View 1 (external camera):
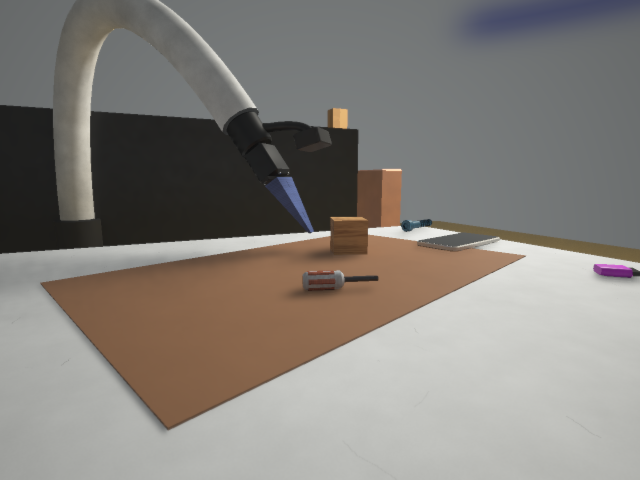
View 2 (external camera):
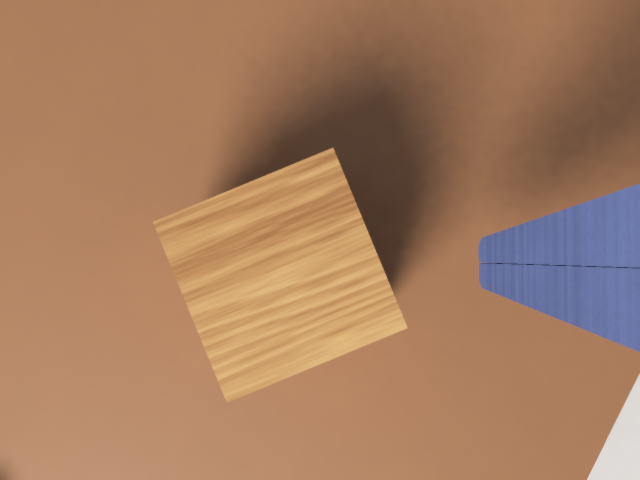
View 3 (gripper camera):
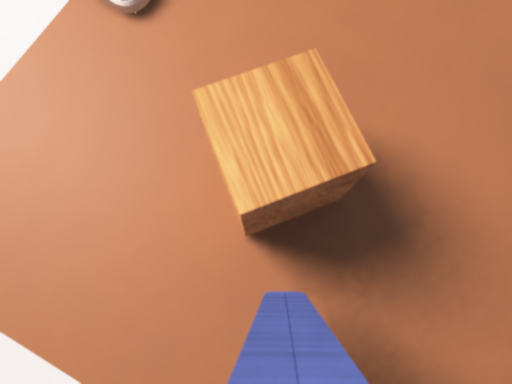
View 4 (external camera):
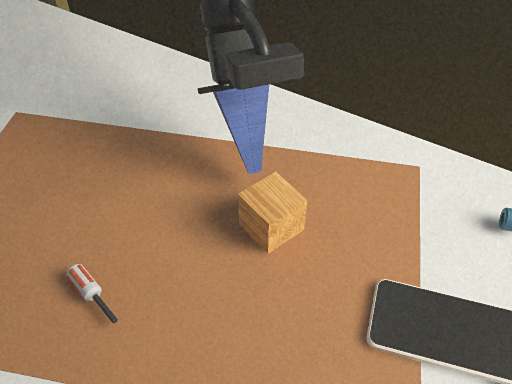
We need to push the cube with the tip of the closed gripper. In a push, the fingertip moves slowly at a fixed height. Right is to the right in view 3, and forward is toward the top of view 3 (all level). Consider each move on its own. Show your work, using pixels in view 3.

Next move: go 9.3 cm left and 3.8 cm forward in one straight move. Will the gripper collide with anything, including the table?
Path of the gripper's tip: (284, 295) to (57, 199)
Height above the table: 2.7 cm to 2.7 cm
Nothing is in the way.
Answer: No

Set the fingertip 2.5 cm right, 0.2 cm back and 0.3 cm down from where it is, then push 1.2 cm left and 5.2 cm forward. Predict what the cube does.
Center of mass: (276, 152)
Path: (347, 301) to (309, 173)
Looking along the push, its line passes 1.1 cm right of the center of mass.
Pushing on the right turns it counterclockwise.
Answer: It slides, and turns counterclockwise by about 5° (seen from above).

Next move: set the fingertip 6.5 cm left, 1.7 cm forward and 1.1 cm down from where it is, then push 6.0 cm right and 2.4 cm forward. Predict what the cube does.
Center of mass: (276, 152)
Path: (130, 252) to (269, 198)
Looking along the push, its line passes 1.6 cm right of the center of mass.
Pushing on the right turns it counterclockwise.
Answer: It slides, and turns counterclockwise by about 25° (seen from above).

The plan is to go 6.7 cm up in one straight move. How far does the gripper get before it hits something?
Path of the gripper's tip: (284, 295) to (313, 307)
Height above the table: 2.7 cm to 9.4 cm
Nothing is in the way.
Answer: All the way
